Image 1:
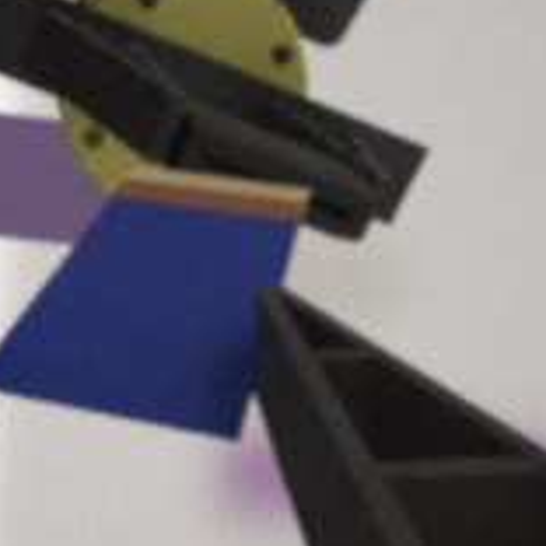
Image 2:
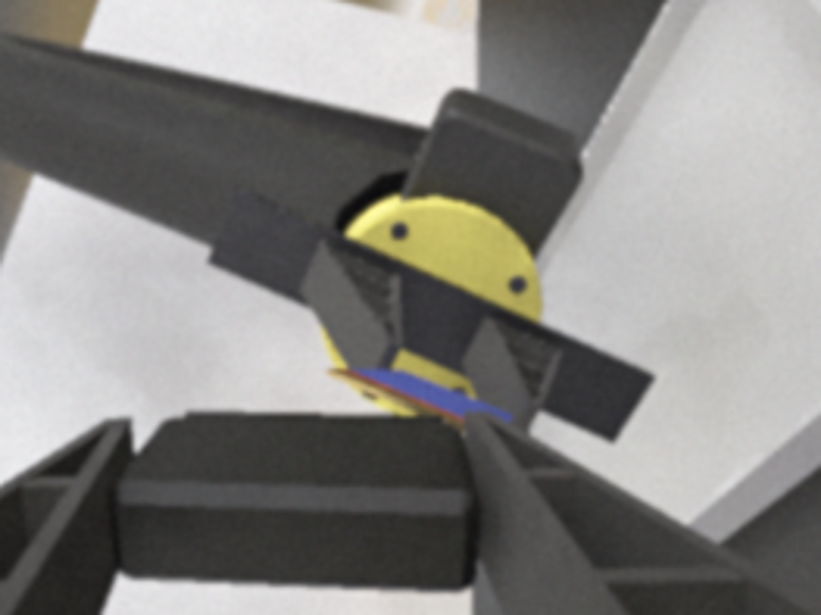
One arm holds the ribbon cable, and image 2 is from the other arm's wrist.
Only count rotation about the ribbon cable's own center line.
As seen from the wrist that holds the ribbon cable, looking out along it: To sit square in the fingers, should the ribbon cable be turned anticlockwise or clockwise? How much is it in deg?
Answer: Anticlockwise, 3°

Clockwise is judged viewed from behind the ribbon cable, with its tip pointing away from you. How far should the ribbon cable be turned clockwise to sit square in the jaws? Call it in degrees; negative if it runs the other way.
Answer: -3

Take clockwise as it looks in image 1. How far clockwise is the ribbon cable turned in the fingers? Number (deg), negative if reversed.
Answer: 3
